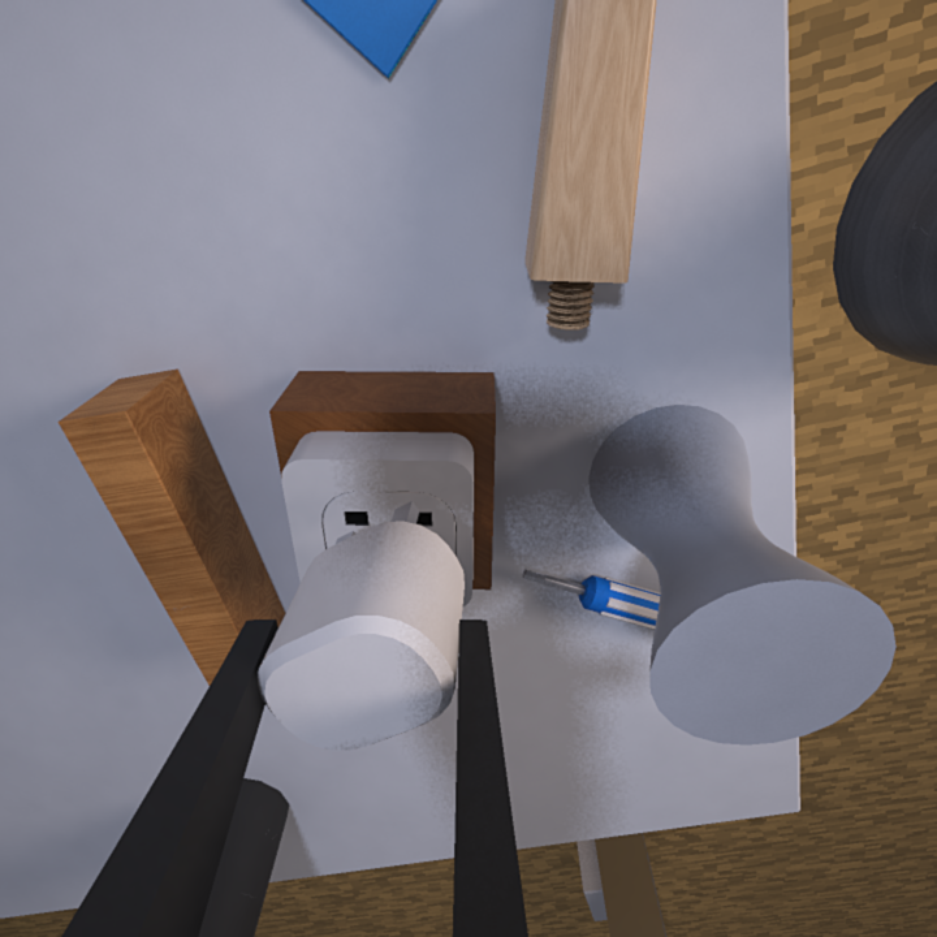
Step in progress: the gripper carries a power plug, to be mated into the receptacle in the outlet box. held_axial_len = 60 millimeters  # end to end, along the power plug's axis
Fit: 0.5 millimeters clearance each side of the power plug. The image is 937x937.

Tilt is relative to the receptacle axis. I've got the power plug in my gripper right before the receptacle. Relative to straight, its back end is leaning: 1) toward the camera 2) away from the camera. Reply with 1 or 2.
1
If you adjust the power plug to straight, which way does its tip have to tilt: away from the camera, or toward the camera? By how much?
Toward the camera, 3 degrees
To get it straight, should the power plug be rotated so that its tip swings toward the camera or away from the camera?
Toward the camera
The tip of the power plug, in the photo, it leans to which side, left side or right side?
right
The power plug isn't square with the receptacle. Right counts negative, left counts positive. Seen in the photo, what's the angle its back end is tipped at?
3°
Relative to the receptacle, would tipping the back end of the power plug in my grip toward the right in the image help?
Yes
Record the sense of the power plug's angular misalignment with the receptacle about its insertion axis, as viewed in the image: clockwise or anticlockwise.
anticlockwise
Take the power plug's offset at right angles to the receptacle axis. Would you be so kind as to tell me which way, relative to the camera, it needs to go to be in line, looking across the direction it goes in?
Away from the camera
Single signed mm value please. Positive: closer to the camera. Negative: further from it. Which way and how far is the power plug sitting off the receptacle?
12
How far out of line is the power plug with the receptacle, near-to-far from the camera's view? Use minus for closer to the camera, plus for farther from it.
-12 mm
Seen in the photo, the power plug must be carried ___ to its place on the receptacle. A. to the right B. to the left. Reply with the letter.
B
